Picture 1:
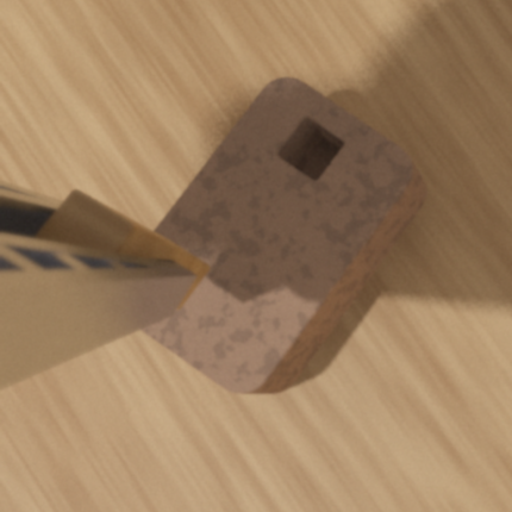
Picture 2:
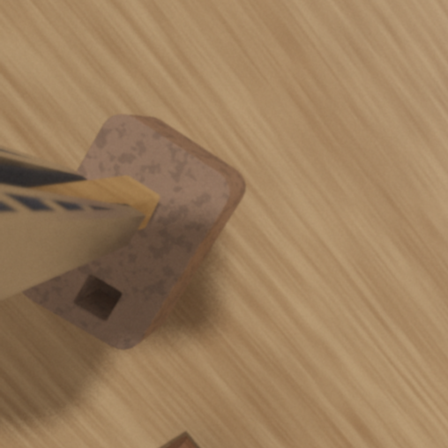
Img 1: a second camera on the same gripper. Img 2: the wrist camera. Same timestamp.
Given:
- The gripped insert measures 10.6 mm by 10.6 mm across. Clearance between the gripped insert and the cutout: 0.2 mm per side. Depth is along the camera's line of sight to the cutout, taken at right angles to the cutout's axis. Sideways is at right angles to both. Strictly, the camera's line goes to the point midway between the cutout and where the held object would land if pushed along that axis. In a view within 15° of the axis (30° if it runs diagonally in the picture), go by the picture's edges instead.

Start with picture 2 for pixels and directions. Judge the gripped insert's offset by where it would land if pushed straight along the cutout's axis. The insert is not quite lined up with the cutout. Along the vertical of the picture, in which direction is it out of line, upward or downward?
Upward
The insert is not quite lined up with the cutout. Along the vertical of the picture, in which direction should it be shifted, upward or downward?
Downward
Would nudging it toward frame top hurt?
Yes
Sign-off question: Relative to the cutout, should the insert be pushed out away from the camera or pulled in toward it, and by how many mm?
Out away from the camera, 30.5 mm
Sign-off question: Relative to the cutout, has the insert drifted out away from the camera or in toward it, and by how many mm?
In toward the camera, 30.5 mm
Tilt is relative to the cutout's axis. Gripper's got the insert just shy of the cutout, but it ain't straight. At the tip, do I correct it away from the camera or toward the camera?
Away
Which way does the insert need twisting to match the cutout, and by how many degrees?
Clockwise, 2.3°
